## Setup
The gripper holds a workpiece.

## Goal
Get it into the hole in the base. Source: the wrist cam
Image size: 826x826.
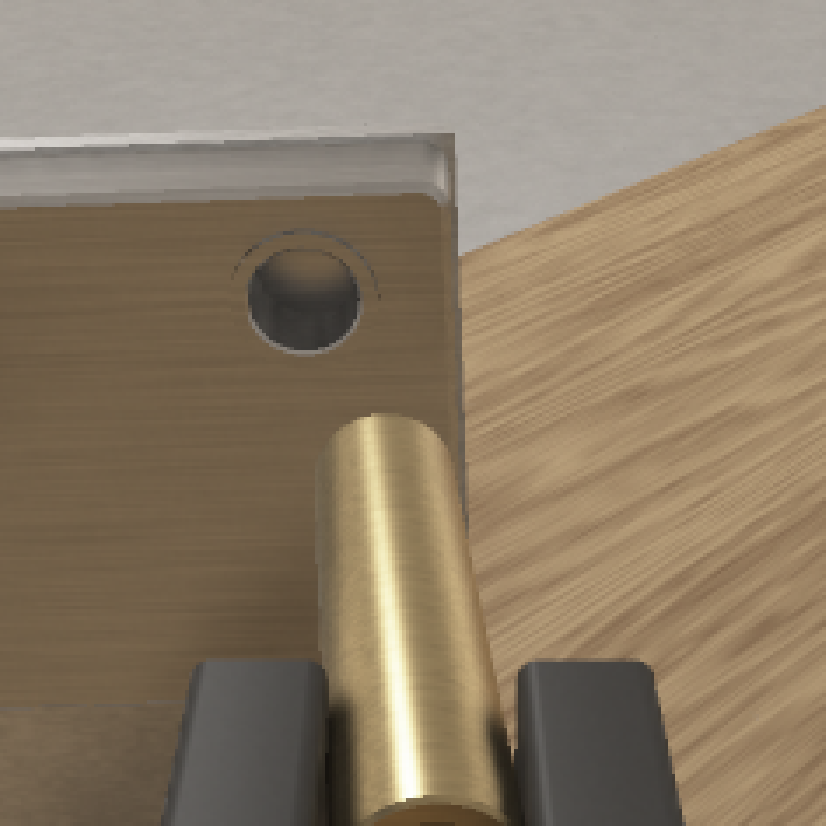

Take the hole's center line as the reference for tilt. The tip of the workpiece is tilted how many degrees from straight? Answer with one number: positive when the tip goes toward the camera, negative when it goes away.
-2°
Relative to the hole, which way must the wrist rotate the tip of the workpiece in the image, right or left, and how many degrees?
Right, 4 degrees
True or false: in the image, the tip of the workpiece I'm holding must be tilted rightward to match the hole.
True
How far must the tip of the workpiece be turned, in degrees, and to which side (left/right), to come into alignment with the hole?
4 degrees, right
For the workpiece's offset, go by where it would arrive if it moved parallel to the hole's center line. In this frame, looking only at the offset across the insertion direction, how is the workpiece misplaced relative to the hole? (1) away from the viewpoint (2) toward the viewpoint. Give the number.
2
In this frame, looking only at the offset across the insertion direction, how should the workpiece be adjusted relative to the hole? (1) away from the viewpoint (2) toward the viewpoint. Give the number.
1
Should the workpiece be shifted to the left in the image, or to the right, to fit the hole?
It should be shifted to the left.
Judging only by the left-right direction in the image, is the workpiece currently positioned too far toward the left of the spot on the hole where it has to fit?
No
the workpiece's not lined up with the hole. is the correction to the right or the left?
to the left
